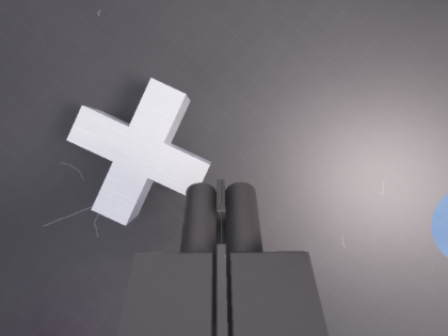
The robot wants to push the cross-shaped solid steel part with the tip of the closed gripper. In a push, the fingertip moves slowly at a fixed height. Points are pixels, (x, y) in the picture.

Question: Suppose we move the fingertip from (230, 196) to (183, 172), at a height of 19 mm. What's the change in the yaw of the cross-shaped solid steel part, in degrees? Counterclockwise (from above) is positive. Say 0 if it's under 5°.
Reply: 0
